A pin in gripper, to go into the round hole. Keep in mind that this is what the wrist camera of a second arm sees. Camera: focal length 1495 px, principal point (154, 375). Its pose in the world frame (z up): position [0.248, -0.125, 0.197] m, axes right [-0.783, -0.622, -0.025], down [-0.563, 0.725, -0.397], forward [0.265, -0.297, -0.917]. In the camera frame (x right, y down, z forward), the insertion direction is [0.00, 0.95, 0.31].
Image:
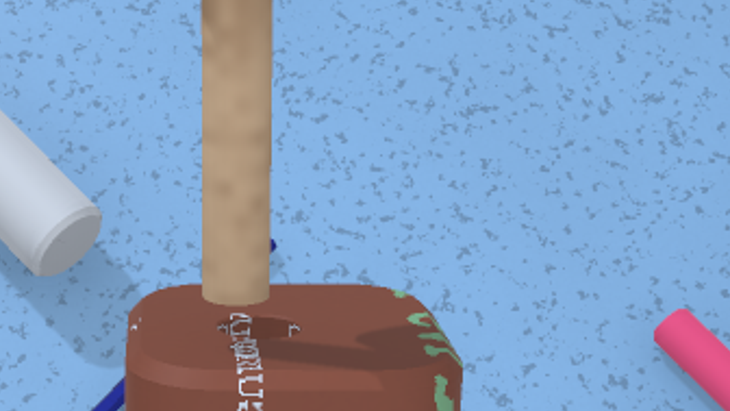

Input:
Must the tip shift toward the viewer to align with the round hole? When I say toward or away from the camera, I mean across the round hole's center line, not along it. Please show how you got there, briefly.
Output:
Tip at (235, 295), round hole at (259, 326)
Gap along the axis ≈ 4.7 mm
Pushed straight in, it lands at (235, 345)
Its miss has a component of 19.9 px toward the viewer
Scale that way ≈ 3.1 px/mm
Offset = 19.9 / 3.1 = 6.4 mm
So: no

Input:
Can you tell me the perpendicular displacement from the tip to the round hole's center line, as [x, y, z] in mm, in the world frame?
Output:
[0.6, -4.8, -4.7]

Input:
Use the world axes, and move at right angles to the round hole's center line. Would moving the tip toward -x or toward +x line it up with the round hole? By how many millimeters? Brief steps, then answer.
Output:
Move to the right ≈ 2.3 mm, along [-0.81, -0.59, 0.02]
Move away from the viewer ≈ 6.4 mm, along [0.38, -0.55, -0.75]
x: 2.3 × -0.81 + 6.4 × 0.38 = 0.6 mm
So: 0.6 mm +x

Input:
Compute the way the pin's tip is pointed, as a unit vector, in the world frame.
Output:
[-0.45, 0.57, -0.69]

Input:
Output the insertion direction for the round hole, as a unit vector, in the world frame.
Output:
[-0.45, 0.60, -0.66]
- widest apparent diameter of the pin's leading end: 67 px
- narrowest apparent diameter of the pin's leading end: 20 px
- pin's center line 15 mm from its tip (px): (236, 128)
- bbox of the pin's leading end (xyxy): [202, 285, 269, 305]
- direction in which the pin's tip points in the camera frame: [0.01, 0.94, 0.35]
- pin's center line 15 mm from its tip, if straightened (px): (238, 127)
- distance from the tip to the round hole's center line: 6.8 mm
